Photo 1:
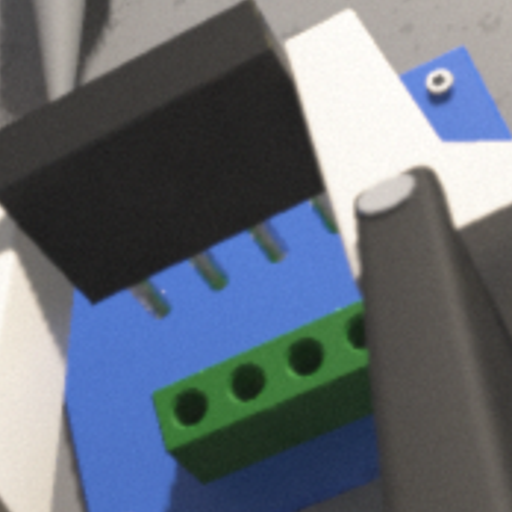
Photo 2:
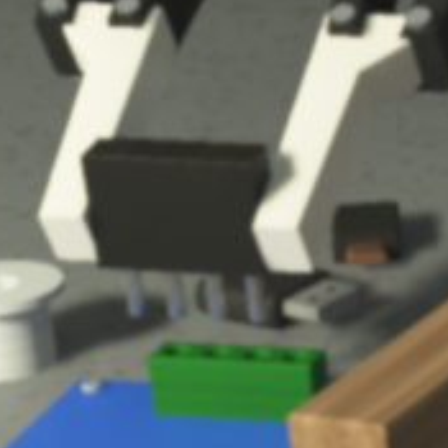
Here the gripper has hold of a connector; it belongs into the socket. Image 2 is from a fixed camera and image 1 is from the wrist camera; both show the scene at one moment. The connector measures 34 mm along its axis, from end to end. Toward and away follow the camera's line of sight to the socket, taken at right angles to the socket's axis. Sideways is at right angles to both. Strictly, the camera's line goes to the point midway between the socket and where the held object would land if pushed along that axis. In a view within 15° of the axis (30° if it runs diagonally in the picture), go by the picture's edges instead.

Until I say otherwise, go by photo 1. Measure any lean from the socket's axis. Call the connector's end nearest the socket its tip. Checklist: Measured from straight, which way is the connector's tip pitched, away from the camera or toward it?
The tip is pitched 5° toward the camera.
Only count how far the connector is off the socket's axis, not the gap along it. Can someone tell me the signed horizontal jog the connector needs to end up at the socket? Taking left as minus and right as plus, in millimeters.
-5.4 mm
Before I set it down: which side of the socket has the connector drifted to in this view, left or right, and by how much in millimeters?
Right, 5.4 millimeters
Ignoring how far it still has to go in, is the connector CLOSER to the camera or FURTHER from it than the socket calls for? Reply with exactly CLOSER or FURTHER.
FURTHER
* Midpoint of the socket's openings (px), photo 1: (275, 370)
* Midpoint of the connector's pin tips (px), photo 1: (247, 266)
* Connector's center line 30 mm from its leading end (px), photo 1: (136, 118)
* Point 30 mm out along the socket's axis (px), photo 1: (180, 258)
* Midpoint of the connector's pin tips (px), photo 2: (198, 315)
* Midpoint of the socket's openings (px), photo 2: (236, 353)
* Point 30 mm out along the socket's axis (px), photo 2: (218, 204)
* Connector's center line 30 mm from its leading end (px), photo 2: (175, 169)
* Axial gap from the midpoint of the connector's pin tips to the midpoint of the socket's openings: 10.8 mm
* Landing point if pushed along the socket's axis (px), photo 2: (205, 368)
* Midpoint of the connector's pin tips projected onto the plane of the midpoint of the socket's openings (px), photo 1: (277, 305)
